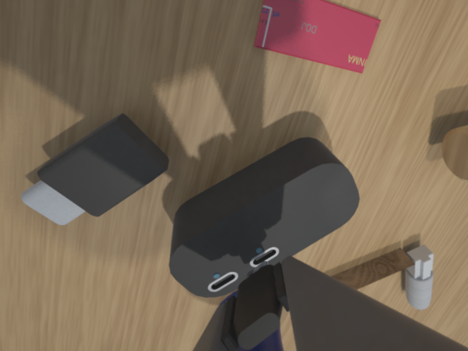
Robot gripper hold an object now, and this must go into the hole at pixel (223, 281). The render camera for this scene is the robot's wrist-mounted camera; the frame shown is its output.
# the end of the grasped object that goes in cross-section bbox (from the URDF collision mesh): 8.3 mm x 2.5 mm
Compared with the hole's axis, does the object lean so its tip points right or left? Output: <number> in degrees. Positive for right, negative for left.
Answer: 8
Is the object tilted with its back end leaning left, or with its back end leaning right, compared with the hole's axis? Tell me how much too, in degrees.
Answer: 8° left
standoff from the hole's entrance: 3 mm
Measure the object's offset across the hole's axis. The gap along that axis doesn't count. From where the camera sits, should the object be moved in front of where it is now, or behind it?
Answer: behind
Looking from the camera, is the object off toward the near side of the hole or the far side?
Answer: Near side
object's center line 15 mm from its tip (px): (258, 296)
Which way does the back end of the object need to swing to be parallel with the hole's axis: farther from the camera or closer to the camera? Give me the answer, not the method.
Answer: farther
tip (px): (257, 269)
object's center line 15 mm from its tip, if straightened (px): (268, 314)
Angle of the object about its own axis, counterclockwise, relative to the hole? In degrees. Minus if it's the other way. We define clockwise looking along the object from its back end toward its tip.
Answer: 4
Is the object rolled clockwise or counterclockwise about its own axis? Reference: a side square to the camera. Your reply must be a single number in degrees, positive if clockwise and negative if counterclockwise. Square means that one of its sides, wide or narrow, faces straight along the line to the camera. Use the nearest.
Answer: -32
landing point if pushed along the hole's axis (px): (255, 261)
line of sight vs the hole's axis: 53°
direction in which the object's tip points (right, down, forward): [-0.10, 0.02, 0.99]
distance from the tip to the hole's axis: 13 mm
